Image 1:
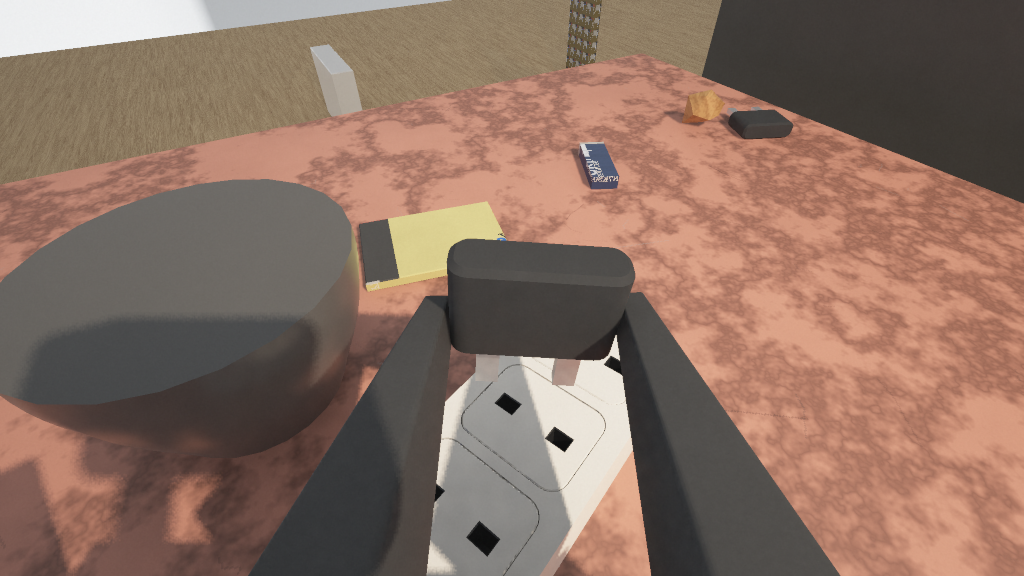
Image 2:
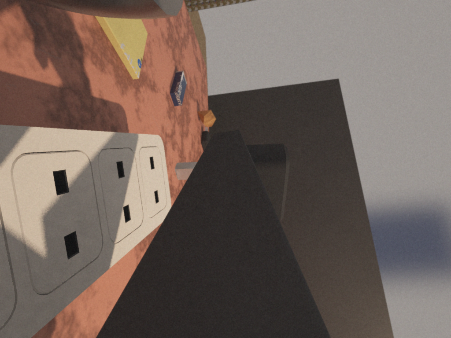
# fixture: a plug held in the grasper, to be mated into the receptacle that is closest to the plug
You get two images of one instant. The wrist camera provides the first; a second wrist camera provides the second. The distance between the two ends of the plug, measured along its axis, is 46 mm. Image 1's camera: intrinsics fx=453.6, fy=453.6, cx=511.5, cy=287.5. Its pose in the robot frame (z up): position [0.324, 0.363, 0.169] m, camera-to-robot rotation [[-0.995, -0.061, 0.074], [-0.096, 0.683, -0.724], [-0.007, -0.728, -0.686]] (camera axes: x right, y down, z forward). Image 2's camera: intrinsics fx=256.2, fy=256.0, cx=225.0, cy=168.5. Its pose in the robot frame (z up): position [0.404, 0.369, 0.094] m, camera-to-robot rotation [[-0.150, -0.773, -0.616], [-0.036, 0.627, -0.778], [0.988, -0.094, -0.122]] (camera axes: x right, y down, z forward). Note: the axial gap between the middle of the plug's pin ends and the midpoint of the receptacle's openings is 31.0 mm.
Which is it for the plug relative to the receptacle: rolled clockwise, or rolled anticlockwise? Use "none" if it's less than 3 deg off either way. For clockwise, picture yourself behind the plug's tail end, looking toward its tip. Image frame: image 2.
Anticlockwise
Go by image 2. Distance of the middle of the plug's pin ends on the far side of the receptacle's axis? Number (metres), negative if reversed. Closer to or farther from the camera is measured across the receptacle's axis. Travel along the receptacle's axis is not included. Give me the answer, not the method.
-0.0055
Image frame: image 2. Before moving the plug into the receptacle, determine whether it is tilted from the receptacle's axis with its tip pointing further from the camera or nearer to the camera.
Nearer
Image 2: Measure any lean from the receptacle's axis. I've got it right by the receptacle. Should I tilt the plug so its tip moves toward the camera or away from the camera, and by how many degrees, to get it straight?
Tip away from the camera, 3°
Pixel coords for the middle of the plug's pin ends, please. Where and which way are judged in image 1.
(524, 378)
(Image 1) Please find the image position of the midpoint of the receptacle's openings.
(532, 420)
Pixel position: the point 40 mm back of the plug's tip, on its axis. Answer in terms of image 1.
(539, 277)
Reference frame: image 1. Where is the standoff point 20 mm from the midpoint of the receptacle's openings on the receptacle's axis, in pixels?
(534, 387)
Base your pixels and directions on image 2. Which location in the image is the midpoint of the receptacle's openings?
(123, 191)
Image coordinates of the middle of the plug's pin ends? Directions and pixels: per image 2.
(181, 188)
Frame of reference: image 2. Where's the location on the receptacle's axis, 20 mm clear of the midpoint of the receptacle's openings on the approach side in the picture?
(162, 188)
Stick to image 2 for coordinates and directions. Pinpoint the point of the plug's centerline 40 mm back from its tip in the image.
(270, 186)
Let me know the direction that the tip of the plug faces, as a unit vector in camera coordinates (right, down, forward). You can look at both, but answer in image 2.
[-1.00, 0.04, 0.08]
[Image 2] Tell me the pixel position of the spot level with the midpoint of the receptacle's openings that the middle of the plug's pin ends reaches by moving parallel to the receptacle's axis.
(117, 194)
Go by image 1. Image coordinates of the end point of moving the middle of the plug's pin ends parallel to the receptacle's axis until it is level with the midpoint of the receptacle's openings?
(523, 432)
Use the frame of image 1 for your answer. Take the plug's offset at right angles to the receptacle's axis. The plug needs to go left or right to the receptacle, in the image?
Right
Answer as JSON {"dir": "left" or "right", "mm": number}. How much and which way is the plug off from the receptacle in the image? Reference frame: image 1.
{"dir": "left", "mm": 3.1}
